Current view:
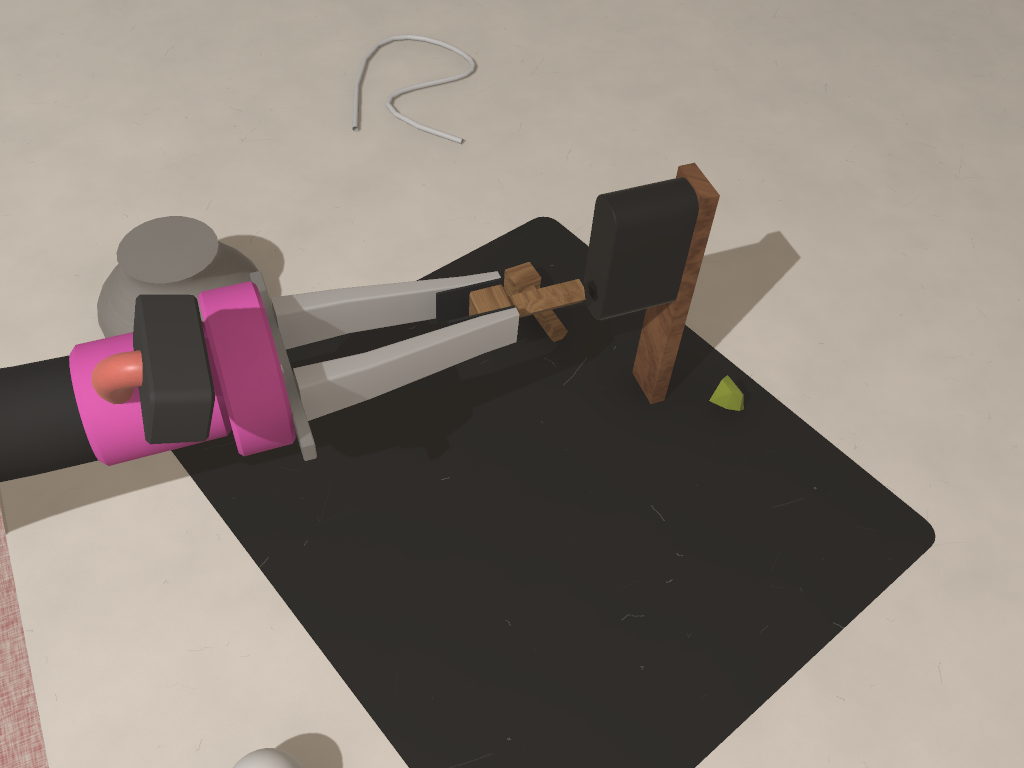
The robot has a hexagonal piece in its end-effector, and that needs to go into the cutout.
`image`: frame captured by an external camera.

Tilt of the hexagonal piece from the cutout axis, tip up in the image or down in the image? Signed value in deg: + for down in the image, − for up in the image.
-0.4
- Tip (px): (580, 290)
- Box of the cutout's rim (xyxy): [588, 278, 597, 301]
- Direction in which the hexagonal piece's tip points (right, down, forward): [0.93, -0.25, 0.25]
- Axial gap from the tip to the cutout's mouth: 0.008 m
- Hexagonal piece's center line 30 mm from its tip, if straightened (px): (527, 303)
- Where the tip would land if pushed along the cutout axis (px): (593, 287)
